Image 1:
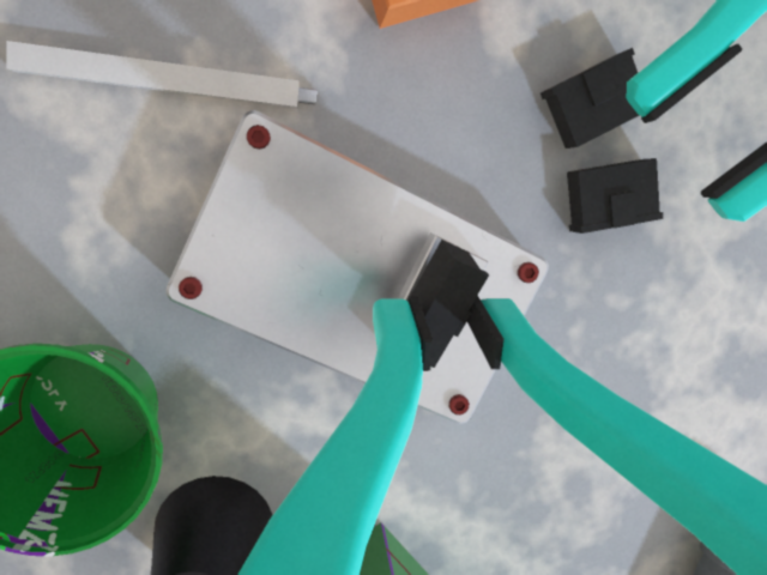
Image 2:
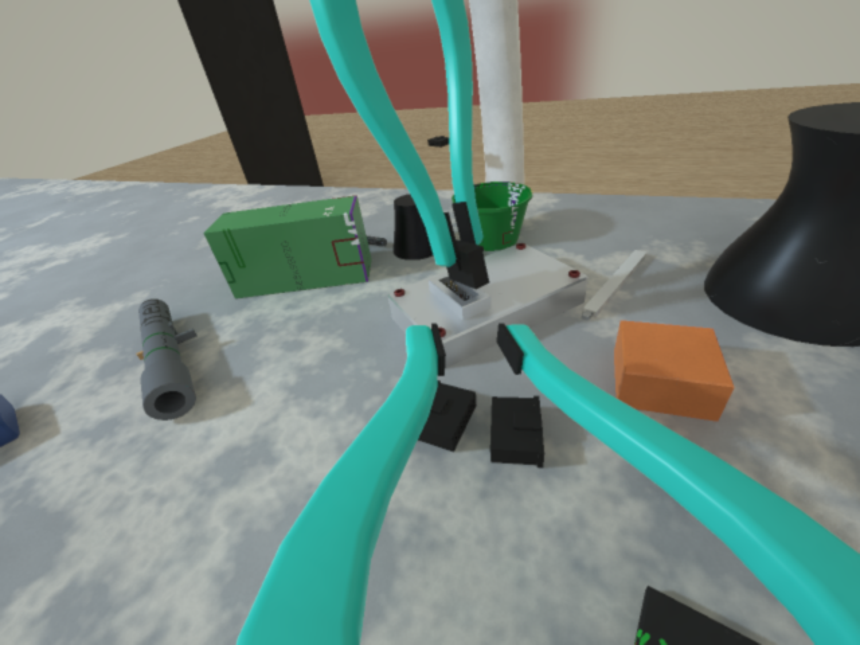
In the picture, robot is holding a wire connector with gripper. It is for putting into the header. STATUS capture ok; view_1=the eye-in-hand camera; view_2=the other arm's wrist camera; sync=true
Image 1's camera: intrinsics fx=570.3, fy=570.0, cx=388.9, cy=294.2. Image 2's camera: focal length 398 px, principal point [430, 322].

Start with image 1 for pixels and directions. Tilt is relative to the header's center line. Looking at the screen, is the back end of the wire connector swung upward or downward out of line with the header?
downward

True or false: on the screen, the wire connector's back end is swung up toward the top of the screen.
False

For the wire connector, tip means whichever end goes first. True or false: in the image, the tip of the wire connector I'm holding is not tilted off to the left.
True

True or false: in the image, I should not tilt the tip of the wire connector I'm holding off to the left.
False

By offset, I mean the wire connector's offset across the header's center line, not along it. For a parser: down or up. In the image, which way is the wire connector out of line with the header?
up

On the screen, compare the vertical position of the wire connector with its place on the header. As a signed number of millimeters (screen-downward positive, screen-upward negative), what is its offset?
-5 mm

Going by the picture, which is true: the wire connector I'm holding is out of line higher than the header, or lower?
higher

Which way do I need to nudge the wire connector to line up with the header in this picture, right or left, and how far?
Right, 2 mm

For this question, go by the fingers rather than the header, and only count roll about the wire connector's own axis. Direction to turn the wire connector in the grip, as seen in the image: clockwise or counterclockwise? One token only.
counterclockwise

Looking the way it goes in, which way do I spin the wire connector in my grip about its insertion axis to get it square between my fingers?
Counterclockwise
